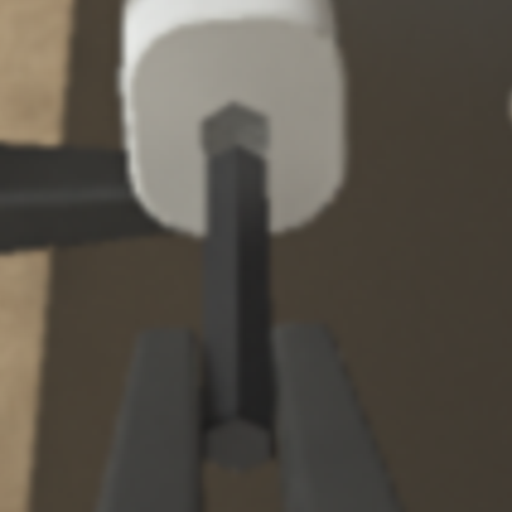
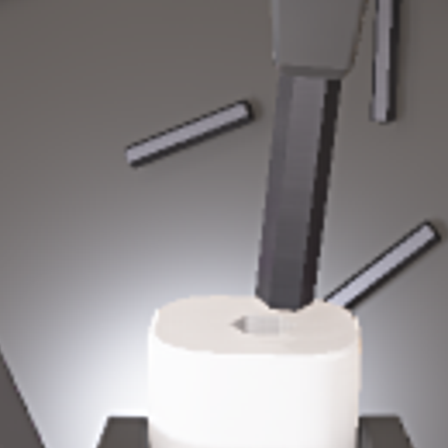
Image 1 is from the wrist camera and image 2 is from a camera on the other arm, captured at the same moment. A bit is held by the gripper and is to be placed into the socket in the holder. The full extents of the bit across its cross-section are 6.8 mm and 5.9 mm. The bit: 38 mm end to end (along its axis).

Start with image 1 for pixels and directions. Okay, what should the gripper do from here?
Tilt the bit's back end 3° right and 5° towards the camera, pivoting on its tip. Twist it 2° counterclockwise, as seen from its back end. Shift the bit 2.4 mm towards the camera. Then slide it straight in.
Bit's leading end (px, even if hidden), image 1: x=237, y=171
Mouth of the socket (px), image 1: x=235, y=135
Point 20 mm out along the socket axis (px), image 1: x=244, y=245
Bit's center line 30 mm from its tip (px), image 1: x=237, y=376
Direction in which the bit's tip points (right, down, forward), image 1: [0.03, -0.57, 0.82]
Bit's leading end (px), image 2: x=284, y=302
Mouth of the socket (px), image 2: x=262, y=324
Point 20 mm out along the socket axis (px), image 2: x=266, y=153
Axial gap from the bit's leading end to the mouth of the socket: 2.8 mm
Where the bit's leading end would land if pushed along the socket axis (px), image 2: x=283, y=325
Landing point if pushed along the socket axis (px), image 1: x=236, y=157
